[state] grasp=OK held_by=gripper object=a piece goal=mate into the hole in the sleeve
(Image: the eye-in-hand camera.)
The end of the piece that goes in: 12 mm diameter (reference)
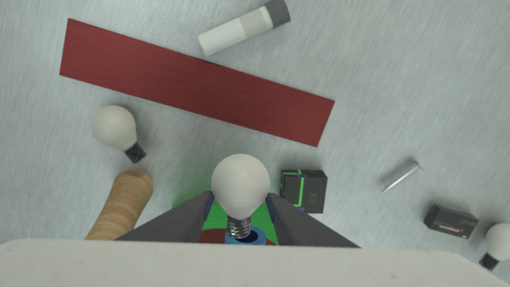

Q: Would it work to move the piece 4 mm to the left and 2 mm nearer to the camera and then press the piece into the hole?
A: Not yet. That move goes the wrong way. Tilt the piece's tail end 5° further from the camera, pivoting on its leading end. Move the piece 4 mm to the right and 2 mm nearer to the camera. Then guide it straight in.
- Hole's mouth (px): (245, 235)
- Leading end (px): (238, 231)
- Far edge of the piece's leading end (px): (239, 224)
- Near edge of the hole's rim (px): (245, 243)
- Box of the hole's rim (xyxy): [232, 228, 258, 242]
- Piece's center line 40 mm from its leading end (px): (241, 159)
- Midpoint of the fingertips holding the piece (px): (240, 195)
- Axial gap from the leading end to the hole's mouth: 1 mm
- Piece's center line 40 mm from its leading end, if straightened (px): (243, 156)
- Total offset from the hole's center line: 4 mm
